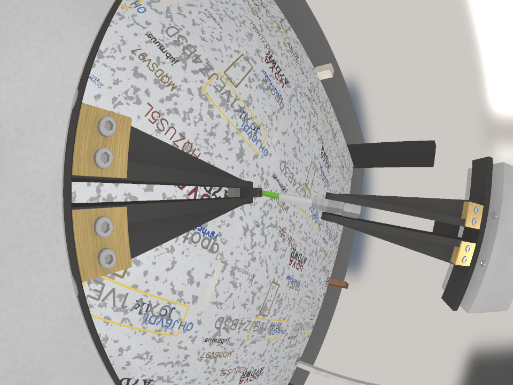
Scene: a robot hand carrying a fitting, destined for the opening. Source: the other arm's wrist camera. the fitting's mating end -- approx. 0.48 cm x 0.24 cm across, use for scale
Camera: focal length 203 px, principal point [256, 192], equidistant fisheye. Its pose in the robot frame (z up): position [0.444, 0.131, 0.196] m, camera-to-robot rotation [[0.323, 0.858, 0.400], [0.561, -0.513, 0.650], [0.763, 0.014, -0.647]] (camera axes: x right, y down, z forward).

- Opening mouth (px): [260, 192]
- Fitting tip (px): [262, 193]
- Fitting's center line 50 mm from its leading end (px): [332, 207]
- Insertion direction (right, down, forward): [-0.93, 0.00, 0.36]
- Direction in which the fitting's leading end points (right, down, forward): [-0.93, -0.18, 0.33]
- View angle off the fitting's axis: 72°
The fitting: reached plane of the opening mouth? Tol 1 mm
Yes
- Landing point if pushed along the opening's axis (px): [262, 193]
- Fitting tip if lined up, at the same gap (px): [261, 192]
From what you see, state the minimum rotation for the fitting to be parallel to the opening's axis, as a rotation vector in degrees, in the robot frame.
[-4, -9, 3]
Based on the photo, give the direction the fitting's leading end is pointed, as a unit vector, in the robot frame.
[-0.32, -0.21, -0.92]
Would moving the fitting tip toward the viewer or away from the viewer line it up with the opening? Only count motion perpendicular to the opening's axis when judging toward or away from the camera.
Toward
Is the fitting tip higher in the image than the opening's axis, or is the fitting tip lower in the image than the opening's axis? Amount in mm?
Lower, 0.6 mm
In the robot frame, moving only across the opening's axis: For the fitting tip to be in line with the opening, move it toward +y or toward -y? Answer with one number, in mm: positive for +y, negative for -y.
-2.7
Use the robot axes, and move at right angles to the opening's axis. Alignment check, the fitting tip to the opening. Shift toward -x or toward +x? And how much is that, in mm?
-x, 2.3 mm
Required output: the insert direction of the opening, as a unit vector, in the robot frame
[-0.16, -0.29, -0.94]
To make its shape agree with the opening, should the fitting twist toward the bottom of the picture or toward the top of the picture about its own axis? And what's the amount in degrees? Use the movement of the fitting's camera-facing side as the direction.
Hard to tell from this view: somewhere between 14° down and 83° down. I'd look again from closer, or from another side.
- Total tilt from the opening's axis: 10°
